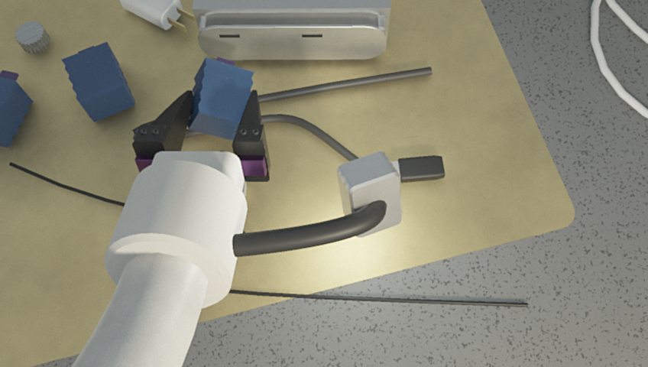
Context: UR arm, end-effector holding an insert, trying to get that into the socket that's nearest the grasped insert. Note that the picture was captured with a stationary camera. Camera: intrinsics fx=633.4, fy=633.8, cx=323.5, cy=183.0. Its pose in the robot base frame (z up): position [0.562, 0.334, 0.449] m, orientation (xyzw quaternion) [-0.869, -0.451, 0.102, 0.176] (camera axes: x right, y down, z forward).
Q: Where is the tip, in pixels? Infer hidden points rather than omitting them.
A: [225, 60]
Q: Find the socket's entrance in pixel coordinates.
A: [229, 36]
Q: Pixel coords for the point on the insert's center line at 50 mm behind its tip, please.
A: [218, 117]
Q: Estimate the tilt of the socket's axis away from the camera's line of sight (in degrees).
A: 54°
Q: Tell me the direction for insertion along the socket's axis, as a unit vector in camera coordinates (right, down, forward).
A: [0.01, -0.92, 0.40]
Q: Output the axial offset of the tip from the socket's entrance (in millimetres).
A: 23.2 mm
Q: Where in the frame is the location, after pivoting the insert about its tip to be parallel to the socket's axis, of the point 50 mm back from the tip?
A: [221, 117]
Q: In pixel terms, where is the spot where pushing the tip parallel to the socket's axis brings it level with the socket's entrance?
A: [228, 35]
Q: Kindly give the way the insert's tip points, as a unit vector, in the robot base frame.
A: [-0.79, 0.61, 0.00]
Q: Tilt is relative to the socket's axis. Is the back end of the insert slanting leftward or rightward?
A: It slants leftward.
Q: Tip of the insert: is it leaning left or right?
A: Right.
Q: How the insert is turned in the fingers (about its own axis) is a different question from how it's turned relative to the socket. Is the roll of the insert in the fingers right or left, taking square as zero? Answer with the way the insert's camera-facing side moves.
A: right
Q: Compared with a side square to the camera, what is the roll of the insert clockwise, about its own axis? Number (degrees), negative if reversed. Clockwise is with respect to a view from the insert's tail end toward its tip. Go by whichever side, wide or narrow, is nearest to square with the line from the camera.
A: 13
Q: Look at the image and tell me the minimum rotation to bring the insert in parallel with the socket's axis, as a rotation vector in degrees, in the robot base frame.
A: [0, 0, 2]
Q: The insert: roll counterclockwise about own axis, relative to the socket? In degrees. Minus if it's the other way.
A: -27
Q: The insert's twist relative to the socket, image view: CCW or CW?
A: CW
